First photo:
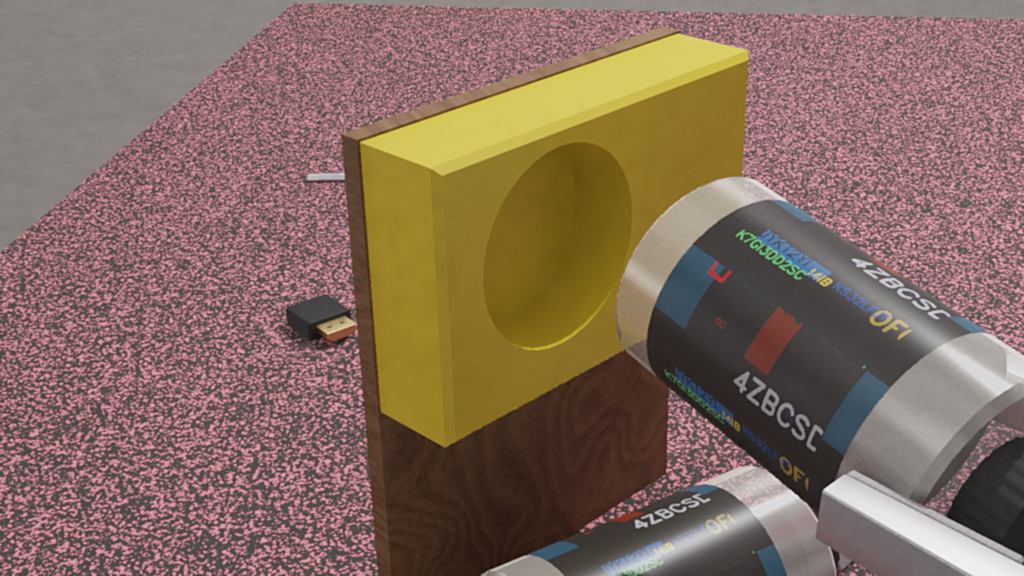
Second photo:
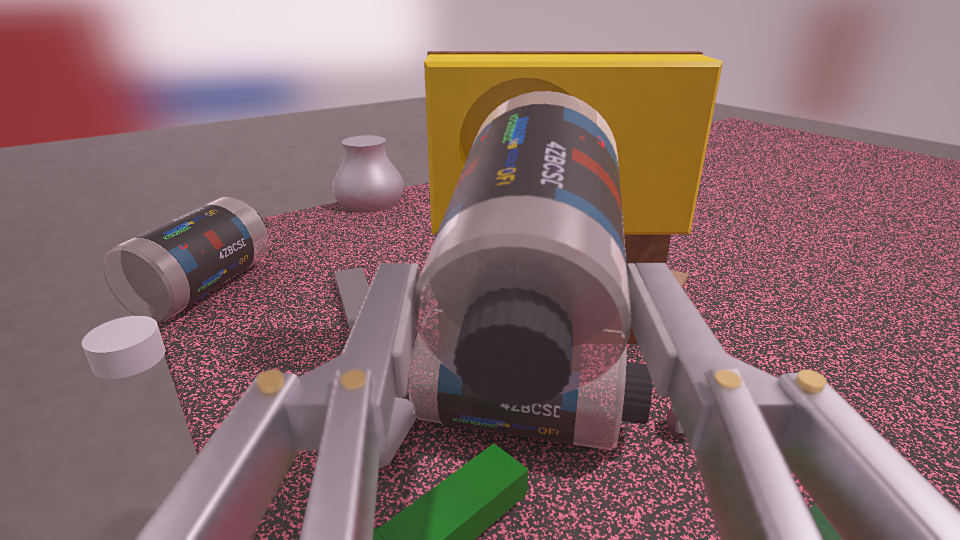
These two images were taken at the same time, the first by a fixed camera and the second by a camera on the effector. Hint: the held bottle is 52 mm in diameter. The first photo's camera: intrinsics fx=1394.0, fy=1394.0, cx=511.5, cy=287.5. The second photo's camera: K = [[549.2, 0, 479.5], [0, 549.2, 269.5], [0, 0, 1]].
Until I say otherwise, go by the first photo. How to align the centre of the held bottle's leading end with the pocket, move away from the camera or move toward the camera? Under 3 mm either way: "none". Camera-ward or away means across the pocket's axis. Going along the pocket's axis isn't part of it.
none
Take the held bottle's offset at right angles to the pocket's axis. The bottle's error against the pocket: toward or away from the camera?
Away
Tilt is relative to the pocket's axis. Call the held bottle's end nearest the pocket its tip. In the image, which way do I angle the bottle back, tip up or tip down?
Tip down
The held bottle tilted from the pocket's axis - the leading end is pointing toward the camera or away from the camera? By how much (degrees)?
away, 3°
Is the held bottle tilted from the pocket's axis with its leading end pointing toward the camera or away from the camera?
away
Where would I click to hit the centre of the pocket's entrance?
(561, 247)
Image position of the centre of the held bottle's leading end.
(694, 269)
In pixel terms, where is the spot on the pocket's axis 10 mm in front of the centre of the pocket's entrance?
(589, 258)
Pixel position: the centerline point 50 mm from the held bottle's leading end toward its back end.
(843, 380)
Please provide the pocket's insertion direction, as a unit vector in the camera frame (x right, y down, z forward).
[-0.70, -0.30, 0.64]
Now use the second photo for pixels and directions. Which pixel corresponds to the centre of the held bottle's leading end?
(543, 159)
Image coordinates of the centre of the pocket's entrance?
(523, 145)
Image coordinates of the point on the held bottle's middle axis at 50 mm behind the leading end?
(532, 235)
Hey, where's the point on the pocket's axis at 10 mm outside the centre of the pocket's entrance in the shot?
(525, 152)
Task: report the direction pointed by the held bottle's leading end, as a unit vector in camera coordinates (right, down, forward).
[0.16, -0.60, 0.78]
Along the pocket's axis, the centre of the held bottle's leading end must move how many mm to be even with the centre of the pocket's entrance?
40.5 mm
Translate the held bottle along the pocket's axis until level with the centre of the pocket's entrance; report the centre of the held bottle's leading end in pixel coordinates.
(534, 133)
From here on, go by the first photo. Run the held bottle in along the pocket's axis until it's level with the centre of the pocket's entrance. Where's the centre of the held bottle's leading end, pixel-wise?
(572, 223)
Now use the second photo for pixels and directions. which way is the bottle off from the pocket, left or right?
right
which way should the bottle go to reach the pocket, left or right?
left
